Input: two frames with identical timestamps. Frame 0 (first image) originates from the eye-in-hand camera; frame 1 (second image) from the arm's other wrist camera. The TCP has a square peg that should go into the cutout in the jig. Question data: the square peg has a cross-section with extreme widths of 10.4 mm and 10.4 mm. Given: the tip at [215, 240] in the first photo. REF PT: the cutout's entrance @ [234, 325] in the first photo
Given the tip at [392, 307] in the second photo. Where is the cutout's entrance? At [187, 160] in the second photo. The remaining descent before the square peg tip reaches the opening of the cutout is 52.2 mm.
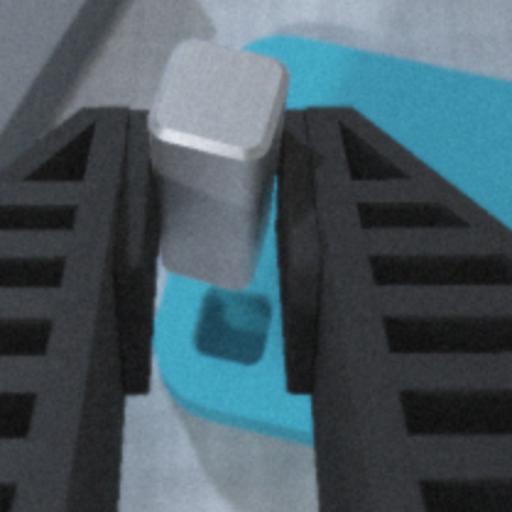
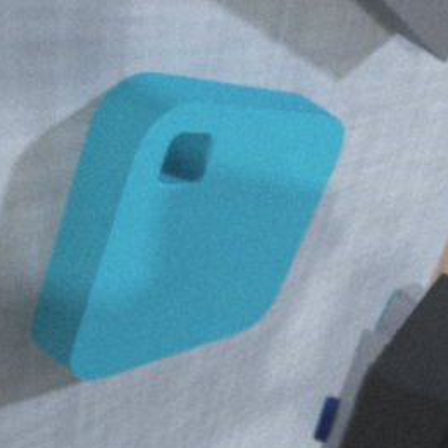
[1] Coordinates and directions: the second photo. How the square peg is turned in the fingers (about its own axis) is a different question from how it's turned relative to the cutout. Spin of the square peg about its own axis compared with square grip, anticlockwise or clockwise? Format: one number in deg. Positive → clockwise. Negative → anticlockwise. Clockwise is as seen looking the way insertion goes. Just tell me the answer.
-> 16

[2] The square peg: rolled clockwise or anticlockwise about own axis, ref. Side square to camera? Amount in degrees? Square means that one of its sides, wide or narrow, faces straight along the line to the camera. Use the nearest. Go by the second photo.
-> 22 deg anticlockwise

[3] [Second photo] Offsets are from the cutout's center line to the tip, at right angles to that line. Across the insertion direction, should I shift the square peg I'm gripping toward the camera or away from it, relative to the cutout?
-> I should shift it away from the camera.

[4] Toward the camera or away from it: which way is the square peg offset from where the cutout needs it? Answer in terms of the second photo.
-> Toward

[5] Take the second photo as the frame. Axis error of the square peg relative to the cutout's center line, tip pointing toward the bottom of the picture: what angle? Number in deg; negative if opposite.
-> 1

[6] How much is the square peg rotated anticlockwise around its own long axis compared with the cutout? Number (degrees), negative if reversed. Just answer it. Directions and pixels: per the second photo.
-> -2
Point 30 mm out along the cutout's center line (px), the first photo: [238, 263]
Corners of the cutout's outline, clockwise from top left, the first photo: [209, 285], [275, 301], [260, 368], [191, 351]
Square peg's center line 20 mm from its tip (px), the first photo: [218, 155]
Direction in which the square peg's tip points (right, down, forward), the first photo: [-0.02, 0.52, 0.85]
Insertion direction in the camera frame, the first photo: [-0.01, 0.48, 0.88]
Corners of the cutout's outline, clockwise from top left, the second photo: [174, 134], [215, 136], [198, 184], [157, 186]
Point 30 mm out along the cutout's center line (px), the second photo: [308, 244]
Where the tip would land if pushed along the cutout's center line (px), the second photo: [168, 152]
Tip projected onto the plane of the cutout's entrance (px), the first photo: [214, 357]
